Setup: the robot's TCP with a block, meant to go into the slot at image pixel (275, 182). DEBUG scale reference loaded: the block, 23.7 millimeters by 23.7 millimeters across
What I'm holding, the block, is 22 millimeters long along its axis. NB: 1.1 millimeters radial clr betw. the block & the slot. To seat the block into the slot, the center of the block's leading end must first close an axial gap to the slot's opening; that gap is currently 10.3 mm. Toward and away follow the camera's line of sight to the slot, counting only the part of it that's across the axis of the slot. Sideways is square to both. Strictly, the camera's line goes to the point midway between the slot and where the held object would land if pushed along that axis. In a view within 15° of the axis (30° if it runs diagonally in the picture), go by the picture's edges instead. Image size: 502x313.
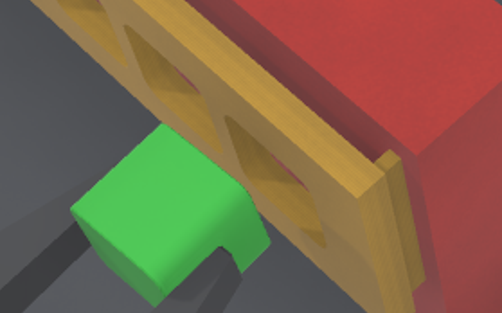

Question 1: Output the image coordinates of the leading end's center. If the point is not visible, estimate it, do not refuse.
(217, 183)

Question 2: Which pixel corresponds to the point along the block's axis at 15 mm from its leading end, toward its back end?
(156, 243)

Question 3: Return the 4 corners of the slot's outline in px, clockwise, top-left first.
(220, 107), (310, 188), (329, 255), (244, 177)

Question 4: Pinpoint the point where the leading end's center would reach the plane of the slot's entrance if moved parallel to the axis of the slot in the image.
(261, 147)

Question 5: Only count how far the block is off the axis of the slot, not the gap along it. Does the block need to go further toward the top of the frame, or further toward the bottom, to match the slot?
Further toward the bottom

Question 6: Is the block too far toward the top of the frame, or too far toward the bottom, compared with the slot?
Too far toward the top

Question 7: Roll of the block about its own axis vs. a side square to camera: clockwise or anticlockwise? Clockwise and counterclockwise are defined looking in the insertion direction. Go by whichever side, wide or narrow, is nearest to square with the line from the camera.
Anticlockwise

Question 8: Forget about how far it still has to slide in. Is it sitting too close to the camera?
Yes

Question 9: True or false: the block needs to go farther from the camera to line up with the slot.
True

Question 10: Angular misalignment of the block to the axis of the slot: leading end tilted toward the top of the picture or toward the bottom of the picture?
Up

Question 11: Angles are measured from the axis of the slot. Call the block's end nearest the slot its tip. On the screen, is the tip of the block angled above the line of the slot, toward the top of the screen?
Yes

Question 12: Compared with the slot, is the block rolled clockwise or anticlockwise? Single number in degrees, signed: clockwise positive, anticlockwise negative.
1
